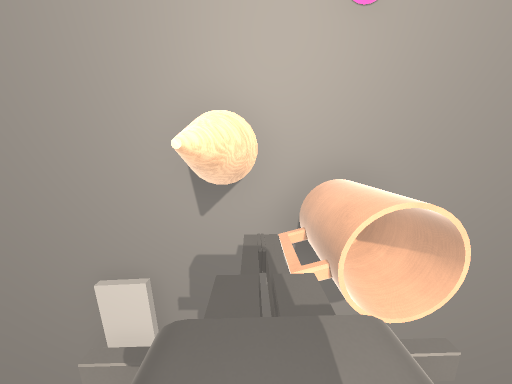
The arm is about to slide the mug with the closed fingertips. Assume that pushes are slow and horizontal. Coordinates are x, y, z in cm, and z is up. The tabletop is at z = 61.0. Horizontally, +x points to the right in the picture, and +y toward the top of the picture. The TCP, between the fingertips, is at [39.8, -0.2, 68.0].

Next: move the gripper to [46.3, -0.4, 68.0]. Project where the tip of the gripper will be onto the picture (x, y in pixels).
[342, 245]

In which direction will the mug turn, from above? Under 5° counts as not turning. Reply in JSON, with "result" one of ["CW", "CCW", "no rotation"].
{"result": "no rotation"}
